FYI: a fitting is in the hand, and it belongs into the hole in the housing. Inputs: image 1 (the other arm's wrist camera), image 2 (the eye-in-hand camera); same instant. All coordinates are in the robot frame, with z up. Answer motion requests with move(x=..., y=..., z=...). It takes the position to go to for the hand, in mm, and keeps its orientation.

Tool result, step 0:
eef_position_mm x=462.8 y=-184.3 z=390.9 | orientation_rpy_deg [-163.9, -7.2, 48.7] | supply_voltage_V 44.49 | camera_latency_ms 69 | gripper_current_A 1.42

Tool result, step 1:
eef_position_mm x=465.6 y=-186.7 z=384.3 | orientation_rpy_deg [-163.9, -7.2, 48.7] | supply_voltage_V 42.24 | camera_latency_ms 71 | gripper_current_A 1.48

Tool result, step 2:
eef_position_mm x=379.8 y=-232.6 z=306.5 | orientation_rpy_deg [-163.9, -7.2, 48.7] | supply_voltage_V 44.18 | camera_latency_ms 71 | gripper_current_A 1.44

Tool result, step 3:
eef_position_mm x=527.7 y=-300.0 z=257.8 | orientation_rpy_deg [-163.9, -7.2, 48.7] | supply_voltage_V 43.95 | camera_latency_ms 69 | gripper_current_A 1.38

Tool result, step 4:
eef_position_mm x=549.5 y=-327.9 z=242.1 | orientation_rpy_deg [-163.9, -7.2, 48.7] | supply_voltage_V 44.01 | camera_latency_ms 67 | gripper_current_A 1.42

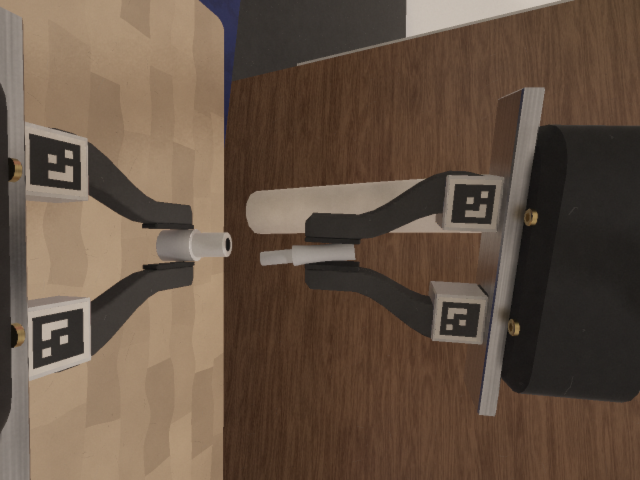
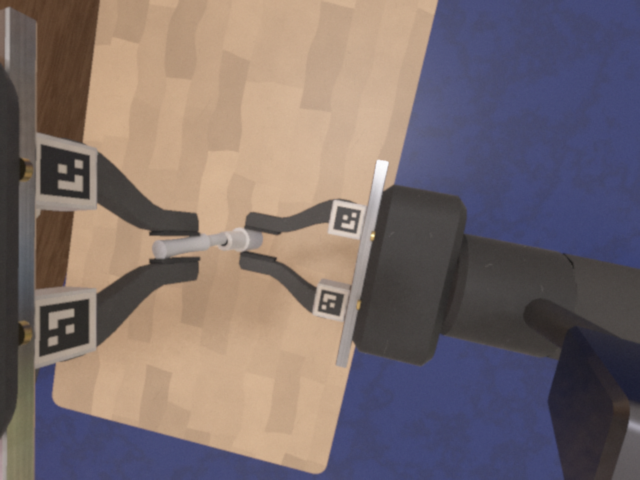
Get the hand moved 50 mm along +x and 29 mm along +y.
move(x=599.5, y=-298.9, z=242.1)
